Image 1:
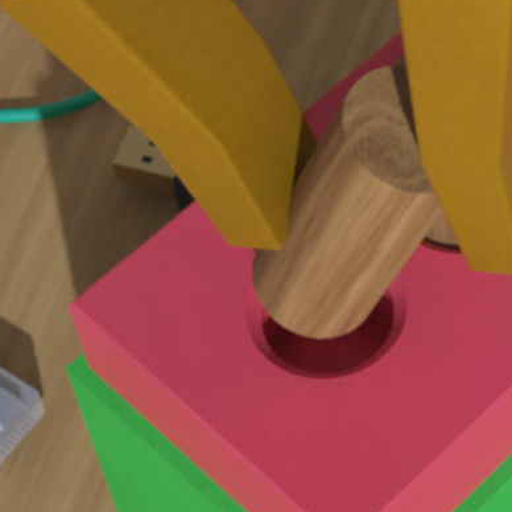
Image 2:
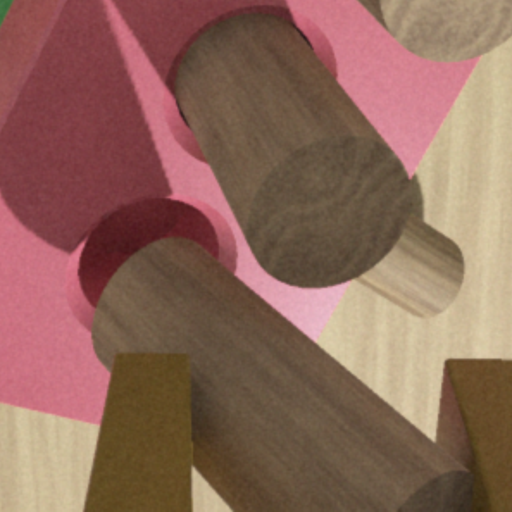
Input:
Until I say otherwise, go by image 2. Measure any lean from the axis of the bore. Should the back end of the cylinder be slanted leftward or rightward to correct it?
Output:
It should be slanted leftward.

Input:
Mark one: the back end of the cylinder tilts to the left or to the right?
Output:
right

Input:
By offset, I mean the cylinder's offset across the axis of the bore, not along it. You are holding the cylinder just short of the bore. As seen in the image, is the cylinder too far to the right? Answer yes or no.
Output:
No
